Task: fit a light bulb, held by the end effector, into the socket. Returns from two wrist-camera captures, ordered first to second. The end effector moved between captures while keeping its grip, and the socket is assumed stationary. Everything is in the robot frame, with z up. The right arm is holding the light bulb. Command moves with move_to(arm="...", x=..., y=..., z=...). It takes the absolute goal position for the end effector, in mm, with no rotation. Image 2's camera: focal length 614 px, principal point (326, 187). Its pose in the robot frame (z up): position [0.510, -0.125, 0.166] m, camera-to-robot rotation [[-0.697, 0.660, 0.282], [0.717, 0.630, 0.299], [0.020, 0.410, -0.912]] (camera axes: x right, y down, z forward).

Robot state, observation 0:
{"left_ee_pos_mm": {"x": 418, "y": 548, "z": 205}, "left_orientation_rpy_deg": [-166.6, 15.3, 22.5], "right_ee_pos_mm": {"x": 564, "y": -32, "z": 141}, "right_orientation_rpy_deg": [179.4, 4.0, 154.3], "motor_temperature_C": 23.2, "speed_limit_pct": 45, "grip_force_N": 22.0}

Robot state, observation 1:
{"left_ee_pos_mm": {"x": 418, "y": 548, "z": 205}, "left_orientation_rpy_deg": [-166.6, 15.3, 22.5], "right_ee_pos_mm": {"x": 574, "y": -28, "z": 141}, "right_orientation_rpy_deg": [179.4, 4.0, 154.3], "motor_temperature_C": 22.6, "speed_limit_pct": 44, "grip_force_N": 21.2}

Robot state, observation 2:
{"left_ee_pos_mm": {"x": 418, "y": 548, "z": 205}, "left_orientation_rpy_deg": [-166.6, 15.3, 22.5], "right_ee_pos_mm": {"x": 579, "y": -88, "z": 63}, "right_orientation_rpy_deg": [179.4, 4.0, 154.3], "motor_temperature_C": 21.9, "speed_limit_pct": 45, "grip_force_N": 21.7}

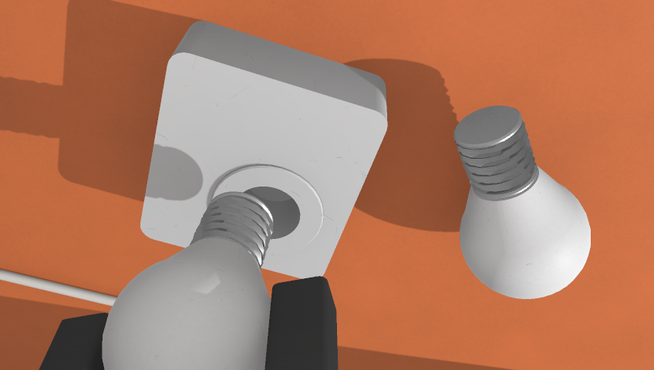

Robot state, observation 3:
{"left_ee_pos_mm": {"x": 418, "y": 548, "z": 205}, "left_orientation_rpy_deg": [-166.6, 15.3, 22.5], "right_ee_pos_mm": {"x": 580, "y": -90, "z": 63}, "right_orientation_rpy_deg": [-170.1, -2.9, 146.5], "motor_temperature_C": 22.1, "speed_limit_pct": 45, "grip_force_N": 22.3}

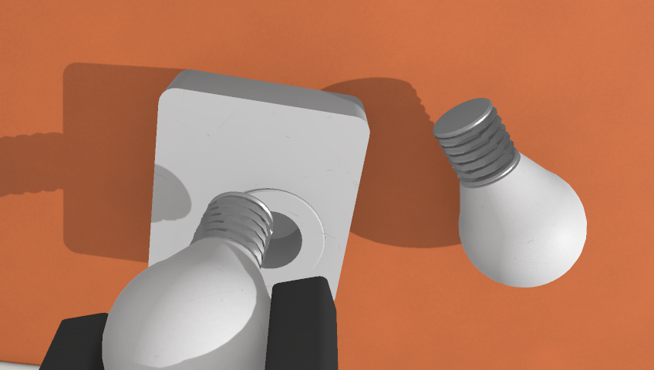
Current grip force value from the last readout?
22.3 N
